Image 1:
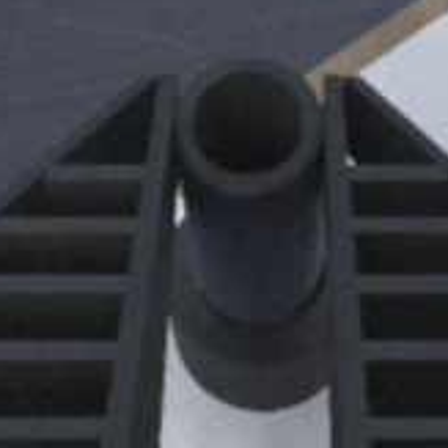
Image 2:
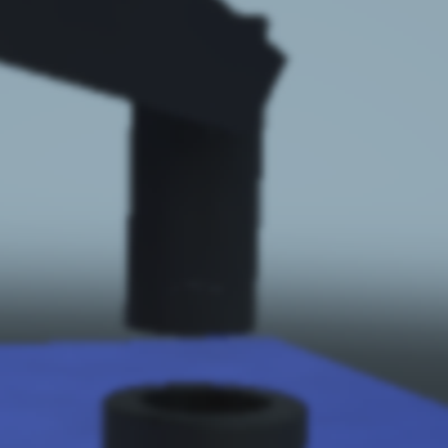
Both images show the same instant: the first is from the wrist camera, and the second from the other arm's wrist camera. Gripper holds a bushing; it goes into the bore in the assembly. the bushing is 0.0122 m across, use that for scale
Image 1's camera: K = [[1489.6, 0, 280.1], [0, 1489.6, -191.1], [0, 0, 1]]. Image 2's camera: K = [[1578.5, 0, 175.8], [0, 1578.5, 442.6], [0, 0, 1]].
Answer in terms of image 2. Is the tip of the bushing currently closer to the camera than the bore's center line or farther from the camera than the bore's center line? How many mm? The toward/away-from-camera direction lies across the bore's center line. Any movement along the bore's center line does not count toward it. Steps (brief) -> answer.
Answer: Image 2: leading end at (189, 327), bore at (205, 400)
Image 1: leading end at (257, 258), bore at (260, 268)
Let g be the gap along the axis, d the offset away from image 2's camera, and s the offset to the right in image 2
s ≈ -1.7 mm
In image 2 it looks 6.7 mm out along the axis: 0.98 g + 0.2 d = 6.7
In image 1 it looks -0.2 mm across the axis (right is positive): -0.97 d + 0.25 s = -0.2
Solving: g = 6.9 mm, d = -0.2 mm
Final answer: closer, 0.2 mm

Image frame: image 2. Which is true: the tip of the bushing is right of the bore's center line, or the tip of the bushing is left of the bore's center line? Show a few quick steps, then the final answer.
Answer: Leading end at (189, 327), bore at (205, 400)
Gap along the axis ≈ 6.9 mm
Pushed straight in, it lands at (187, 400)
Its miss has a component of 18.0 px left
Scale that way ≈ 10.73 px/mm
Offset = 18.0 / 10.73 = 1.7 mm
Final answer: left
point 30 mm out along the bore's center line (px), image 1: (251, 130)
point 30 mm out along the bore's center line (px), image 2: (217, 69)
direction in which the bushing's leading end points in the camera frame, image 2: [-0.03, 0.97, 0.23]
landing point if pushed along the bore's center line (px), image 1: (259, 285)
